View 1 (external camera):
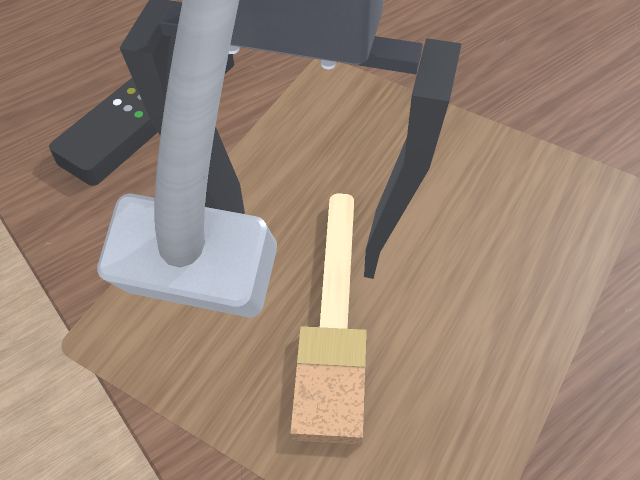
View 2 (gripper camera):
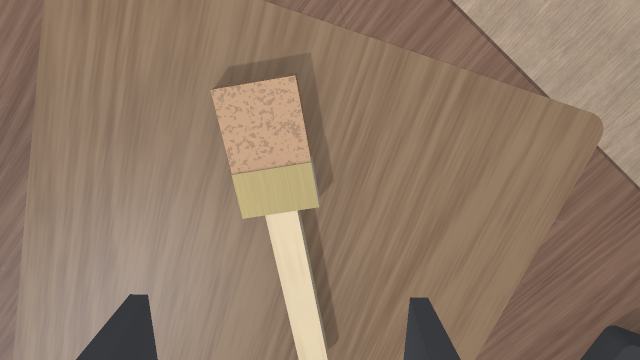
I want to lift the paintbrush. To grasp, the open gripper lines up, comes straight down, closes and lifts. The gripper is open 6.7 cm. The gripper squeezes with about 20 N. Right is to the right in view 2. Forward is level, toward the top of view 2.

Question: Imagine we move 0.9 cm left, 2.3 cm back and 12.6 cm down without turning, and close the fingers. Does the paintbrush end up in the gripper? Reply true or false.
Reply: true

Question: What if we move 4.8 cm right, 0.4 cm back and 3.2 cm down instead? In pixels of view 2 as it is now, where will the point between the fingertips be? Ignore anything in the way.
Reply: (429, 278)

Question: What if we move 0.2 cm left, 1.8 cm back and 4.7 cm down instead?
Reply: (287, 286)
